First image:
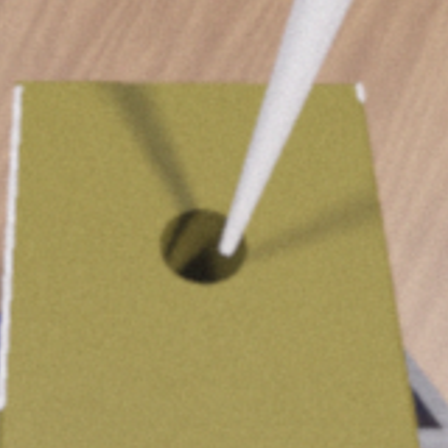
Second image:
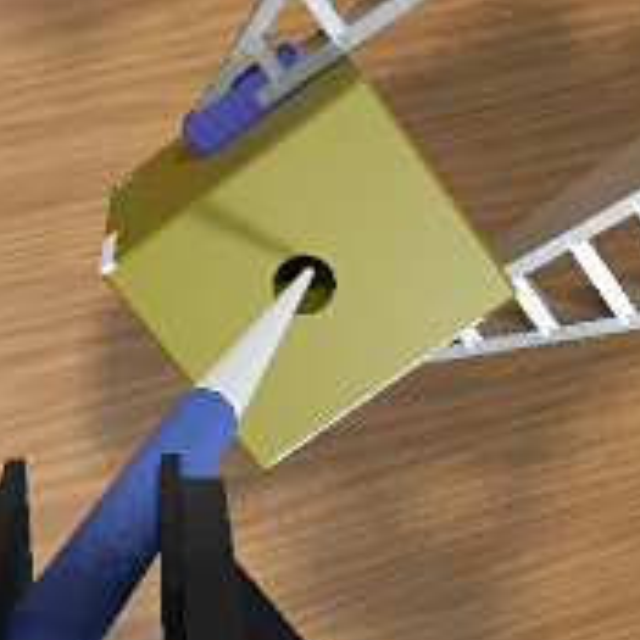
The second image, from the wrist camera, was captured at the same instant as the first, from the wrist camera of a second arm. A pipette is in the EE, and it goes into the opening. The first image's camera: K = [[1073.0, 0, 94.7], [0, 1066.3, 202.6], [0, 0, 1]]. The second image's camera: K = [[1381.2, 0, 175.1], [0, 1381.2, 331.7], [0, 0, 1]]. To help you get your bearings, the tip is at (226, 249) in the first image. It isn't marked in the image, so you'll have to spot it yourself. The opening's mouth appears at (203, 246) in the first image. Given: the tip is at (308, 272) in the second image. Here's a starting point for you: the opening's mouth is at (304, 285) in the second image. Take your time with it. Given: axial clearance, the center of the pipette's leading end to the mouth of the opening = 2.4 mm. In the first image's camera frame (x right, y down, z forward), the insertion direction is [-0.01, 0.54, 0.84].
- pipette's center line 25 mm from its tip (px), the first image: (317, 12)
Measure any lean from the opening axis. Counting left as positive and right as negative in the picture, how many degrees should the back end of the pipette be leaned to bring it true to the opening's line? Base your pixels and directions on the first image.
6.1°
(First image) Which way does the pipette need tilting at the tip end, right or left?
Right
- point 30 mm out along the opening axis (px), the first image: (246, 23)
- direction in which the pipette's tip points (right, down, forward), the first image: [-0.18, 0.72, 0.67]
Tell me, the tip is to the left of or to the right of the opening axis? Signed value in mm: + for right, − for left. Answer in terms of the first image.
+2.1
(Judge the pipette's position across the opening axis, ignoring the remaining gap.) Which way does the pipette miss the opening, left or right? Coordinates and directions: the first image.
right
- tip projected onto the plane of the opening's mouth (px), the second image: (306, 267)
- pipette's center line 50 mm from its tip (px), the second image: (196, 431)
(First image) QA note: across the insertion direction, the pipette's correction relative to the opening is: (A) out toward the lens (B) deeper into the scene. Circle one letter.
B
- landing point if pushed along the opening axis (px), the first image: (223, 262)
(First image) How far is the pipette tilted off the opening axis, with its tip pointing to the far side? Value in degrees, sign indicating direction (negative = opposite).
-16.5
